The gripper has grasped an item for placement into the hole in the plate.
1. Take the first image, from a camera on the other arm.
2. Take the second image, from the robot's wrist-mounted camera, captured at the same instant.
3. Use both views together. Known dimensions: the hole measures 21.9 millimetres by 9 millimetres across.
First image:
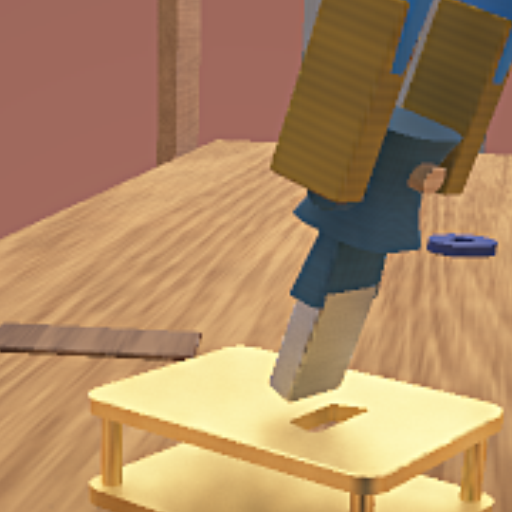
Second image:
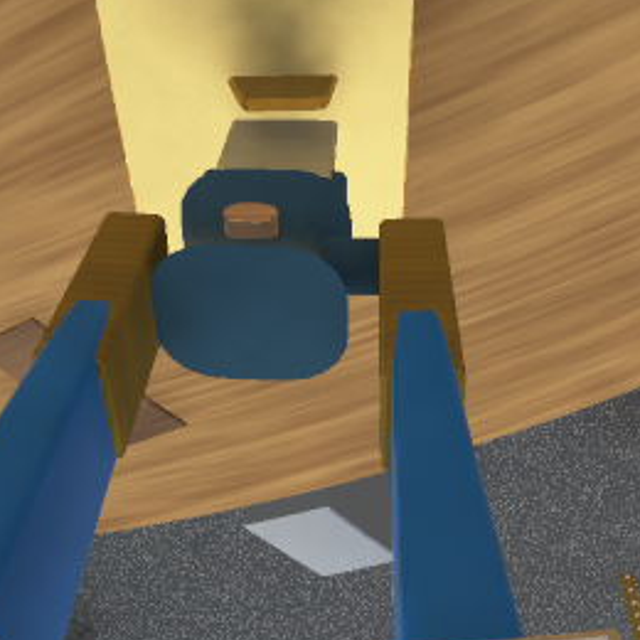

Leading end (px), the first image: (301,387)
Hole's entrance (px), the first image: (326,416)
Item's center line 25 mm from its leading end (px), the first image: (338,283)
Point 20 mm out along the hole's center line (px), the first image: (332,328)
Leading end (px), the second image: (285,137)
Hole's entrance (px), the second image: (283,93)
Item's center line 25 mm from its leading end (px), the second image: (273,196)
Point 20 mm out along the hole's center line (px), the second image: (282,160)
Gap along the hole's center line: 5.4 mm
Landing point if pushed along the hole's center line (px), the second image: (285,120)
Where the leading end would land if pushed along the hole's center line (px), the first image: (300,410)

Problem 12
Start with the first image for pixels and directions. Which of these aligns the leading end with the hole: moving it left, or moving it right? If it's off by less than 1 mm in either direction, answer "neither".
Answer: Right

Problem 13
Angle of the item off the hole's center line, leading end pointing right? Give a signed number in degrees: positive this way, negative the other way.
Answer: -15

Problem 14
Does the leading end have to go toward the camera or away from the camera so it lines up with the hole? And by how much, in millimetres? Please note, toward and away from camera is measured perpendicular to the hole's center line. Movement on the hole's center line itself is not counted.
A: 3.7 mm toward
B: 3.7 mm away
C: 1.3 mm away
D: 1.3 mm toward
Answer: A

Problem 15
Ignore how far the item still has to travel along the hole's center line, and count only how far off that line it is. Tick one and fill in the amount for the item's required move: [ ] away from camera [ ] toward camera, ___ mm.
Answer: Toward camera, 3.7 mm

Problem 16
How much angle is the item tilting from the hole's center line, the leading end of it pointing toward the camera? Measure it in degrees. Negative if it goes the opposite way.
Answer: -6

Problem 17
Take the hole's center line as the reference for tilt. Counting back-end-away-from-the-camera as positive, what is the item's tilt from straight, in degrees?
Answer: -6 degrees

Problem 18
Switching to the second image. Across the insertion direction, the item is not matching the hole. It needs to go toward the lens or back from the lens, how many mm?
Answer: Toward the lens, 7.0 mm.

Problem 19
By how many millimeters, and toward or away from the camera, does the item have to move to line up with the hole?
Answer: 7.0 mm toward the camera.

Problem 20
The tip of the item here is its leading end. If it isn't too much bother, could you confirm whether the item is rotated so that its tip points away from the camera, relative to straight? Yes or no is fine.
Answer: Yes

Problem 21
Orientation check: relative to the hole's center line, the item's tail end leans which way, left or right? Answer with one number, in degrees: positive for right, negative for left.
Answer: -5
